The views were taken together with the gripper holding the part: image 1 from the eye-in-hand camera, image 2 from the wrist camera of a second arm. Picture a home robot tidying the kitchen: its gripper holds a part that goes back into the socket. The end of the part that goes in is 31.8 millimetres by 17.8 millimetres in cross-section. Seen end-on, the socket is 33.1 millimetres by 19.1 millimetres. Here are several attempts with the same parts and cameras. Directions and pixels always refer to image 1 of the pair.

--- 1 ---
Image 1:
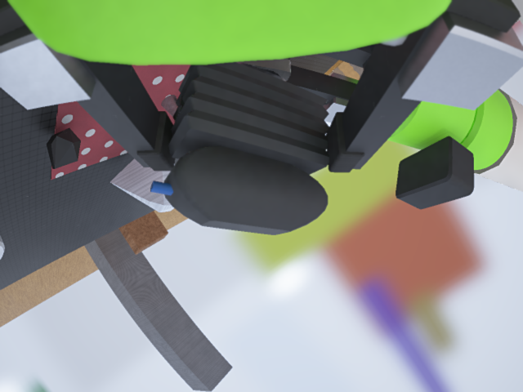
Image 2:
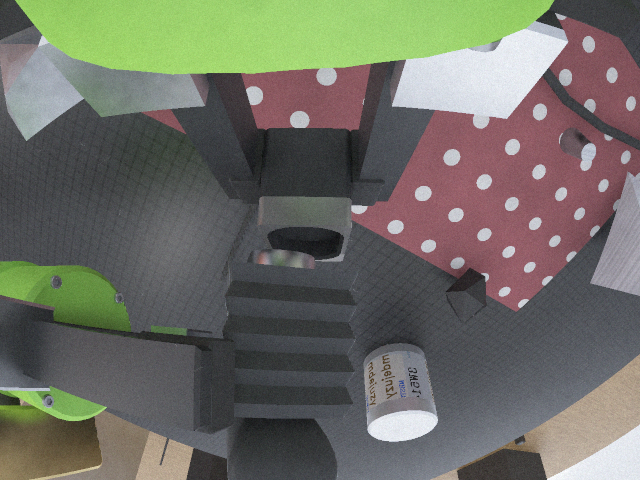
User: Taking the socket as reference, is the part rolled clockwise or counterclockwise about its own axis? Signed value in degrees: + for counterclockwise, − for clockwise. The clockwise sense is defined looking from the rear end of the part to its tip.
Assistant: -15
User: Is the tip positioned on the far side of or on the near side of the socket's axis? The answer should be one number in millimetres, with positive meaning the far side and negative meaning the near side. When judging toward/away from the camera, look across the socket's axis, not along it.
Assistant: -7.0
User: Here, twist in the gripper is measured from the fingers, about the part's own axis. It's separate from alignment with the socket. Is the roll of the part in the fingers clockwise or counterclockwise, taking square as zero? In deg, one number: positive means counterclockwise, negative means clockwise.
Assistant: -29
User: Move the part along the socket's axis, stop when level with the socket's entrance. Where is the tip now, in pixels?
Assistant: (254, 71)
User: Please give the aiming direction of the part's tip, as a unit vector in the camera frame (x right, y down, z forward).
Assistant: [0.03, -0.96, 0.28]

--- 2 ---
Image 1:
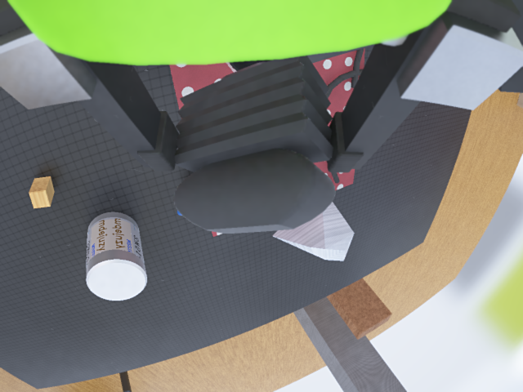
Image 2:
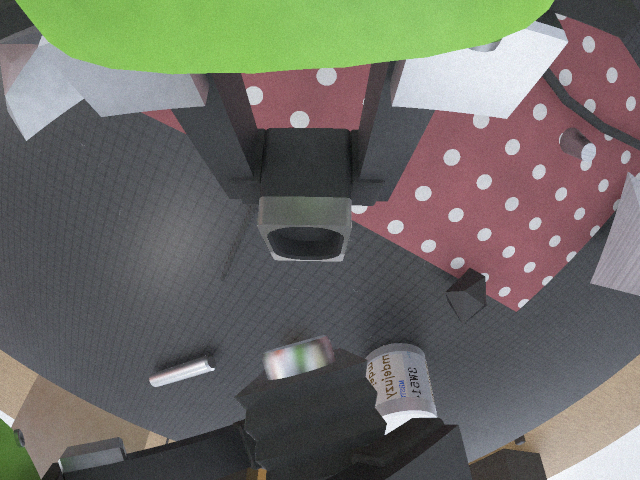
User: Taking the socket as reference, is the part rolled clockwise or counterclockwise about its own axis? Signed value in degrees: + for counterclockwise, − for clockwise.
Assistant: -2
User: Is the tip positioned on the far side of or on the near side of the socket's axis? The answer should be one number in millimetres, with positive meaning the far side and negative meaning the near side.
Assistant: -3.6
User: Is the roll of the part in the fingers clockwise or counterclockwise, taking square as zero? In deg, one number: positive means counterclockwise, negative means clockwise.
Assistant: 31
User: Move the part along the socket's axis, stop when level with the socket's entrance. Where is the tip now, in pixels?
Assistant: (261, 47)
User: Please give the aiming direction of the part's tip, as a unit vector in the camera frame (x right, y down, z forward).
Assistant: [0.01, -0.97, 0.25]
